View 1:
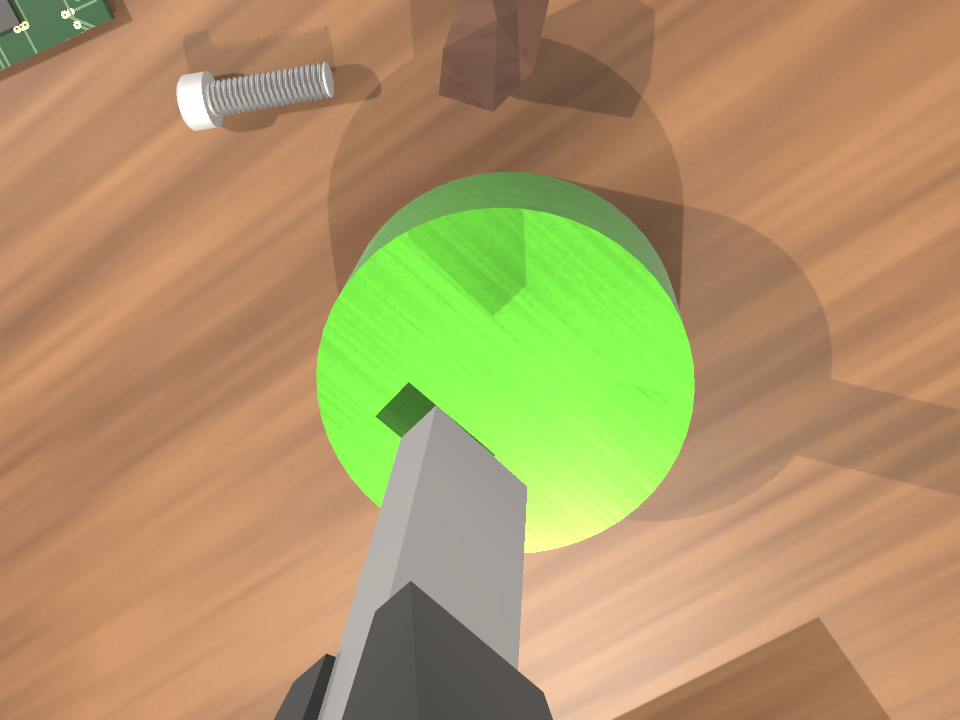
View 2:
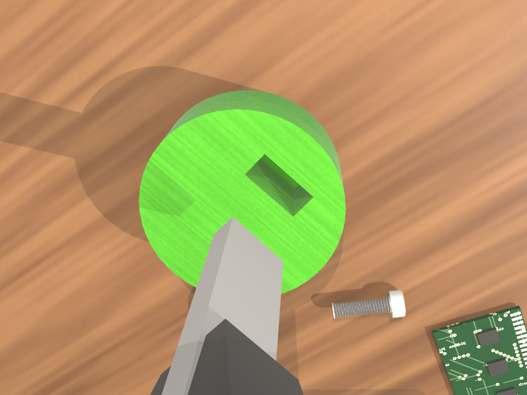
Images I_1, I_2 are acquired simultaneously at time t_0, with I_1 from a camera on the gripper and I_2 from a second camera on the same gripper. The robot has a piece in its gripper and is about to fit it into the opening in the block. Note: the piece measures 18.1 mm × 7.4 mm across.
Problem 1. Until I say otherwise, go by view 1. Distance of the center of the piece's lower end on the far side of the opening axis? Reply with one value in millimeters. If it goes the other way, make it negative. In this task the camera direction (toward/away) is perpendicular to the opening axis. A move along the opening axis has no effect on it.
-9.2
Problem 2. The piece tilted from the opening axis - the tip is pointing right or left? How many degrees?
0.0°
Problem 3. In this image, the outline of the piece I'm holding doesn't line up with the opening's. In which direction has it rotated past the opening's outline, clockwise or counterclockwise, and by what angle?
Clockwise, 1.9°.
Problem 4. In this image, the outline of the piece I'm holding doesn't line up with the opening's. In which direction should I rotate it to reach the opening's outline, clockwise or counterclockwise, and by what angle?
Counterclockwise, 1.9°.
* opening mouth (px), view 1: (435, 435)
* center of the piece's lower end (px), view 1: (464, 462)
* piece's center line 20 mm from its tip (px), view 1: (452, 537)
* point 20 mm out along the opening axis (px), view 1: (421, 495)
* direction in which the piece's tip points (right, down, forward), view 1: [0.07, -0.38, 0.92]
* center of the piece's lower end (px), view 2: (248, 248)
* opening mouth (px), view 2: (279, 185)
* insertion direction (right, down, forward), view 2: [0.07, -0.38, 0.92]
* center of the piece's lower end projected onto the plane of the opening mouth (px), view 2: (256, 210)
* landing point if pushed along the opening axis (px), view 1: (476, 392)
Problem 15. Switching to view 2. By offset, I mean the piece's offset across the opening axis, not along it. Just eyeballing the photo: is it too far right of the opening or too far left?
It's too far left.
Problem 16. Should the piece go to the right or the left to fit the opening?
It should go to the right.
